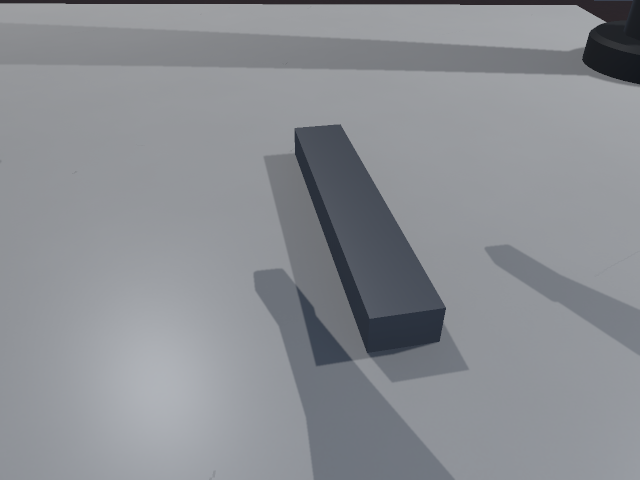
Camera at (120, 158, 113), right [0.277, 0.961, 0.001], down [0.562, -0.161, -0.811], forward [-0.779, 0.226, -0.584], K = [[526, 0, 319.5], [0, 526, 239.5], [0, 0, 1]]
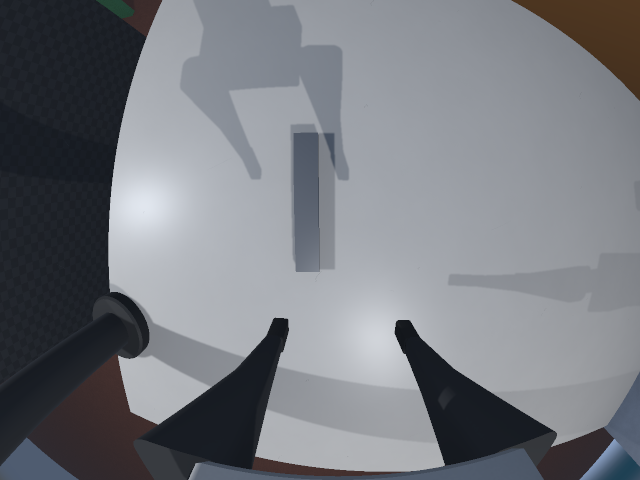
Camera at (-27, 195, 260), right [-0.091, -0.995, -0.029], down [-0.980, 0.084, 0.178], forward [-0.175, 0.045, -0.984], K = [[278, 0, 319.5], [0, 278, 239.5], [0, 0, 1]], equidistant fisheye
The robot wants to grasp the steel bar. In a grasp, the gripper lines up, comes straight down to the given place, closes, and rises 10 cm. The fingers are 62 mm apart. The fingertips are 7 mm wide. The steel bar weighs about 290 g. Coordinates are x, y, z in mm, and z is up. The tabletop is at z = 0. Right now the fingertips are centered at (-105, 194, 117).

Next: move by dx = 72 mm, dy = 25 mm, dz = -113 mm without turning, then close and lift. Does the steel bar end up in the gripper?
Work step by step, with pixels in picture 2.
Open fingertips: (270, 198) and (337, 199)
Their height above the table: 4 mm
Way in: clear.
The fingers overlap it by 9 mm from their tips.
Width at the pads: 22 mm
Once gripped, the pads press on it head-on.
Weight: about 290 g
Center of mass: (306, 202), 4 mm horizontally from the middle of where it's gripped
The pads can hold that.
Answer: Yes

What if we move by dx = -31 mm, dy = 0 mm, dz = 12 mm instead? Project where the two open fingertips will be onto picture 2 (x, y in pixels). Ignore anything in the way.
(293, 380) and (397, 380)

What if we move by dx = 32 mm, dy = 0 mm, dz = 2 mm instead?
(280, 274) and (395, 276)

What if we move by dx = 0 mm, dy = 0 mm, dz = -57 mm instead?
(298, 291) and (378, 293)

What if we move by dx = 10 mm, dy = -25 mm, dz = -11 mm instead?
(329, 300) and (429, 300)

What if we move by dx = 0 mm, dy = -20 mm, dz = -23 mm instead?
(324, 307) and (416, 307)

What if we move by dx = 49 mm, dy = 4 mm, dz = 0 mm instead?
(269, 244) and (385, 247)

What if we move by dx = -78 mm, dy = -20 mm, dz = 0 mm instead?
(332, 417) and (417, 413)

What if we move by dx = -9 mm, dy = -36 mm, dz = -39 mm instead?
(347, 307) and (429, 307)
